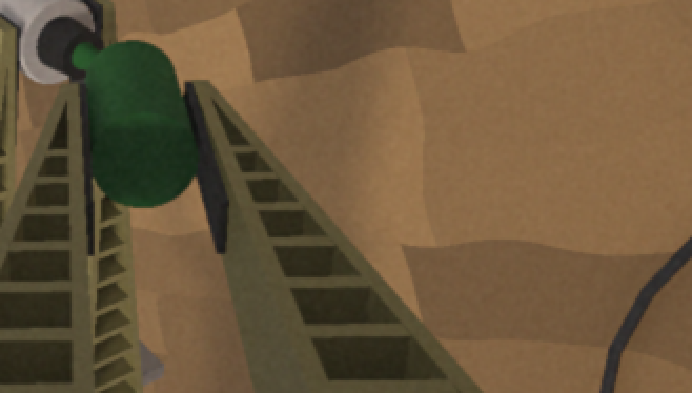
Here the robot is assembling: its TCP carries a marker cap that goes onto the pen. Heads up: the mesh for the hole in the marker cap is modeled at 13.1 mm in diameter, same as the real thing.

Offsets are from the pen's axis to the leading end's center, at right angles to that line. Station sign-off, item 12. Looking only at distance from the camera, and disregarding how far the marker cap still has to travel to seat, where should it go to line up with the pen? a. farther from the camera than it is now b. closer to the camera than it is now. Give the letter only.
a

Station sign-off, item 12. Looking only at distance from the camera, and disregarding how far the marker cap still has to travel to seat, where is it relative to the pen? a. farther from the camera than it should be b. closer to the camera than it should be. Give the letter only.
b

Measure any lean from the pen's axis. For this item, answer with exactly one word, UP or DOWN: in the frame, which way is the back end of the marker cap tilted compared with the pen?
DOWN

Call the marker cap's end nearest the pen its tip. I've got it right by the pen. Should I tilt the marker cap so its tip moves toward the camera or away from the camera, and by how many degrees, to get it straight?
Tip toward the camera, 29.2°
